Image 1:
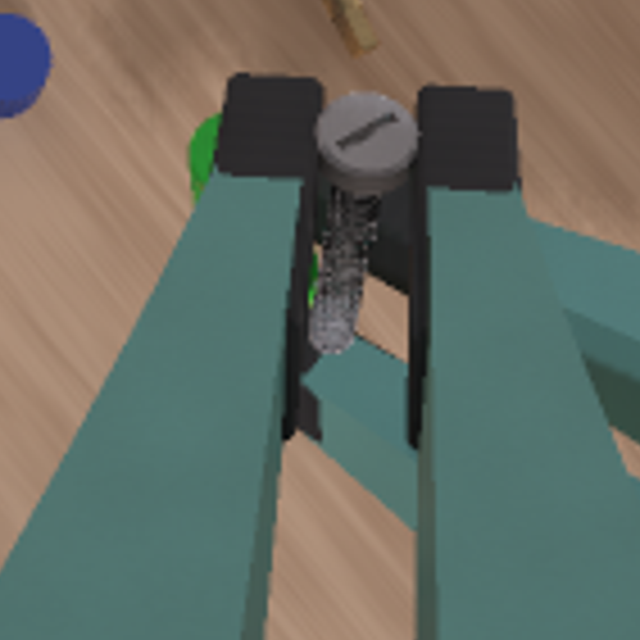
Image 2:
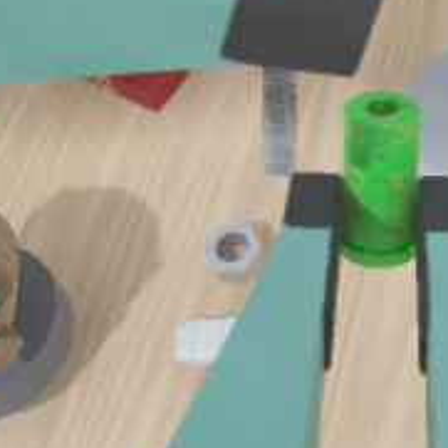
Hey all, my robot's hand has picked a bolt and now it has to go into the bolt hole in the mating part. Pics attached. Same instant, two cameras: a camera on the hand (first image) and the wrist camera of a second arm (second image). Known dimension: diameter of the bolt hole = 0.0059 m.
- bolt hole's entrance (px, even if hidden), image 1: (243, 150)
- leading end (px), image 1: (330, 334)
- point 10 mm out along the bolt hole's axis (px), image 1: (239, 98)
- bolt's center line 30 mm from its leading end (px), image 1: (359, 178)
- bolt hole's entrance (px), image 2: (382, 107)
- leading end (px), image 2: (279, 169)
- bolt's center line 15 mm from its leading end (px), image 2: (279, 86)
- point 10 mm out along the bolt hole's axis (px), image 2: (383, 55)
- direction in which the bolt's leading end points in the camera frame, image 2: [-0.05, 0.84, 0.55]
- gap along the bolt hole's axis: 1 mm
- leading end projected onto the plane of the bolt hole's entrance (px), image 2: (279, 177)
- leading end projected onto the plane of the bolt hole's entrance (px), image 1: (331, 341)
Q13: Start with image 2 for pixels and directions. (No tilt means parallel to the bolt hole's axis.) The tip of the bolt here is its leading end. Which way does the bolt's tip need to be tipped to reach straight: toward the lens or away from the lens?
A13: Toward the lens, by 6°.
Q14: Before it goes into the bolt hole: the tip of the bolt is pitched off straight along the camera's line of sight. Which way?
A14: Away from the lens
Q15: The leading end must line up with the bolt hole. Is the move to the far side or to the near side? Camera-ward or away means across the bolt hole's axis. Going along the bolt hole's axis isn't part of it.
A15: far side
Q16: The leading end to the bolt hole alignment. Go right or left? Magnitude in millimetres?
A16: right, 16 mm
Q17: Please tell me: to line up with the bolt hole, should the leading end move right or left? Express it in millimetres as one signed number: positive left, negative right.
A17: -16
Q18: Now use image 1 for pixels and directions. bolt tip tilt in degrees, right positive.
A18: -6
